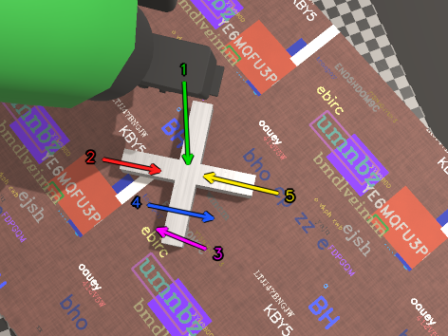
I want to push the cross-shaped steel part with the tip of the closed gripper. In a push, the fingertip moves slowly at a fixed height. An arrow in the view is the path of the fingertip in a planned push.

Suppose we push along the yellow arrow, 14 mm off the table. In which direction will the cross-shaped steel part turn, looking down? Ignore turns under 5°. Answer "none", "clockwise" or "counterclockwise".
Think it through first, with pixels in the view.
The push goes from (277, 193) to (205, 176).
In the view, it goes mostly left.
The center of mass is at (188, 173).
The push's line passes through the center of mass.
Pushing left, through the center of mass, slides it with almost no turn.
Answer: none
